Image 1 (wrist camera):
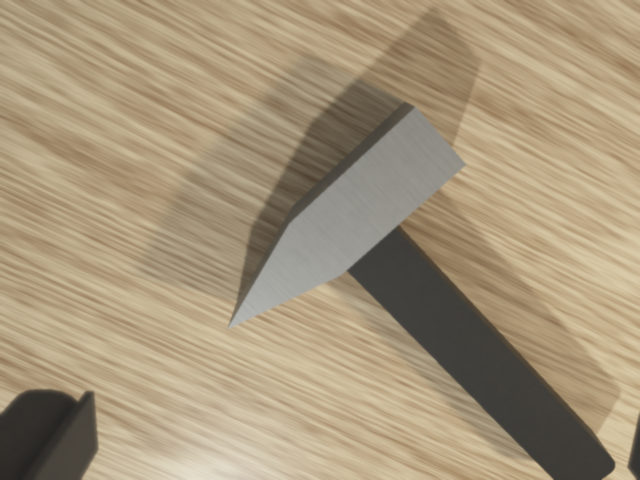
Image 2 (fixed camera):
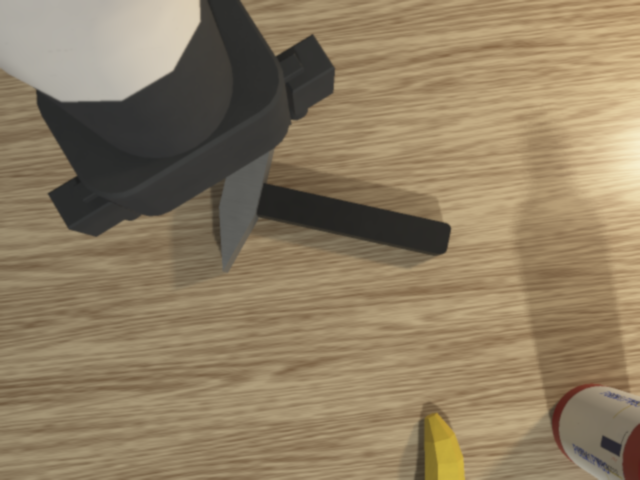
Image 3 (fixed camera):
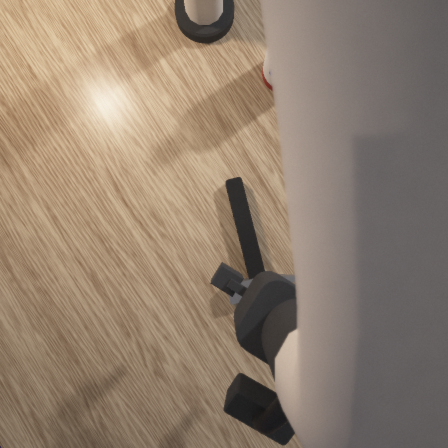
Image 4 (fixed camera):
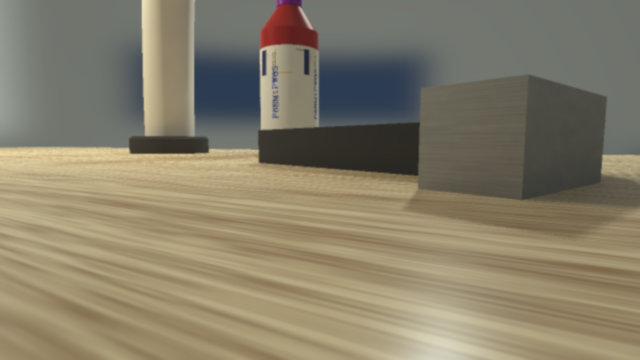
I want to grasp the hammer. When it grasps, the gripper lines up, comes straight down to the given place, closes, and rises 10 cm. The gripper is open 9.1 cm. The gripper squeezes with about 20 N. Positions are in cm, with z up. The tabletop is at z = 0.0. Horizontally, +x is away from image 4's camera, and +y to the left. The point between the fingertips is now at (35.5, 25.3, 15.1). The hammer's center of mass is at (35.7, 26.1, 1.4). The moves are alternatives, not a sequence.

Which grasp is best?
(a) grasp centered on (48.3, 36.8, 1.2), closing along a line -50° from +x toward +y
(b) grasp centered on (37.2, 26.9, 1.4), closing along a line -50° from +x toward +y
(b)
